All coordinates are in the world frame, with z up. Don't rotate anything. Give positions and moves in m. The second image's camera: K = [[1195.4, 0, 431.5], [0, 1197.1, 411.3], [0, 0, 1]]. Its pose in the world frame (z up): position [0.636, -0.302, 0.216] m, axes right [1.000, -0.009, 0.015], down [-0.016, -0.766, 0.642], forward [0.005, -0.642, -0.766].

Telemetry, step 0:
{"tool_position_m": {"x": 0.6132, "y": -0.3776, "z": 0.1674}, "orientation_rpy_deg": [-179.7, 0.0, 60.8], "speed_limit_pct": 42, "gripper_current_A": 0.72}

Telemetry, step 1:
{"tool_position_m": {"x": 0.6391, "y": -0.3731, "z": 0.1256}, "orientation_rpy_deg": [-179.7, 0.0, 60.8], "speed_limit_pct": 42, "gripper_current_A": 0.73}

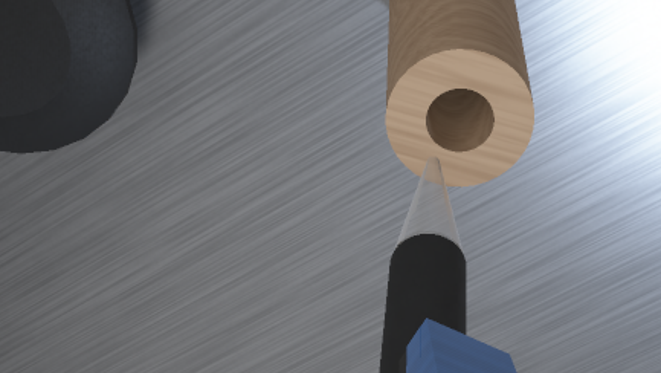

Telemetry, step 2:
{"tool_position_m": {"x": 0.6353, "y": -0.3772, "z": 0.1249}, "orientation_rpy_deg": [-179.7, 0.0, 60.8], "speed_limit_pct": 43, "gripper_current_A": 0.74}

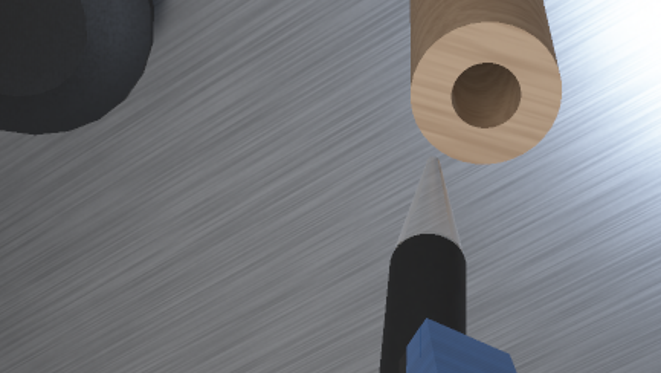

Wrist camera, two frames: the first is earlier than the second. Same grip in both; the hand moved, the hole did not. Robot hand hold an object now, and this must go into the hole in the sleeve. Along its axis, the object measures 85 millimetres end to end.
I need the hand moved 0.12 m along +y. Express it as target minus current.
{"x": 0.0000, "y": 0.1200, "z": 0.0000}
